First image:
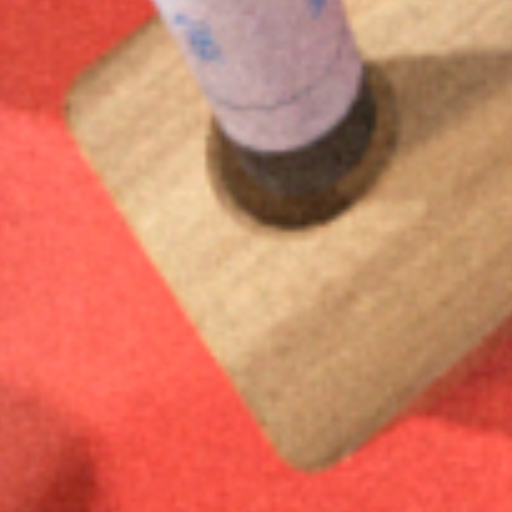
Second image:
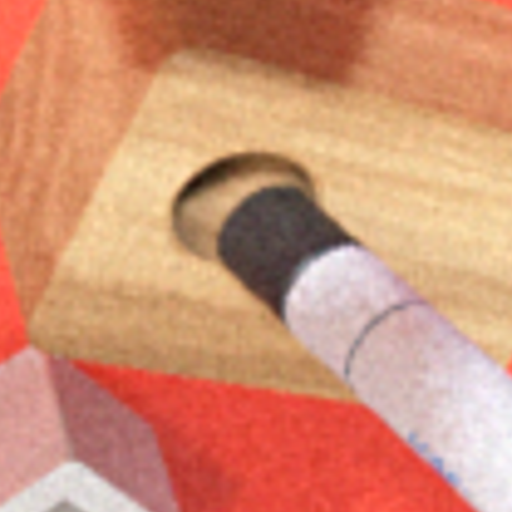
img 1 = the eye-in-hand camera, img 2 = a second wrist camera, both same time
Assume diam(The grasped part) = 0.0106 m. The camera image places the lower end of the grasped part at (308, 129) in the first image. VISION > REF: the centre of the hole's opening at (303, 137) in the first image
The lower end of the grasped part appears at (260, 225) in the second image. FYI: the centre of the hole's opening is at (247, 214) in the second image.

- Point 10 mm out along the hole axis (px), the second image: (272, 276)
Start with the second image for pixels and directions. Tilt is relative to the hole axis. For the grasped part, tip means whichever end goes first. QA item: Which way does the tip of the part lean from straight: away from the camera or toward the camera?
The tip leans 4° toward the camera.
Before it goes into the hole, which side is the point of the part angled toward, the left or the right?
It's angled toward the left.
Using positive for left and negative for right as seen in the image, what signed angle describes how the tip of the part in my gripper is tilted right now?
17°
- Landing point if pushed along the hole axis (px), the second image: (256, 216)
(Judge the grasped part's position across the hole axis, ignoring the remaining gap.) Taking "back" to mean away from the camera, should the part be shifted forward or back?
forward
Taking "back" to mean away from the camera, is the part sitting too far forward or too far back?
too far back
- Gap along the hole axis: 1 mm
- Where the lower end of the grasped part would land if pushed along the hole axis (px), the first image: (314, 129)
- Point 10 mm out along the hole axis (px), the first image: (265, 139)
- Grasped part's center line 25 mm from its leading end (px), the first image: (264, 24)
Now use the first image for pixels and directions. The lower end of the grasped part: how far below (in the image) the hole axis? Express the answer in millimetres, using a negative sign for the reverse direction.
-1
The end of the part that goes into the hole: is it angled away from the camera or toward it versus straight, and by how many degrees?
Away from the camera, 7°
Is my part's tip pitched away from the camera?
Yes.
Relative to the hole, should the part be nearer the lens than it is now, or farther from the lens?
Farther
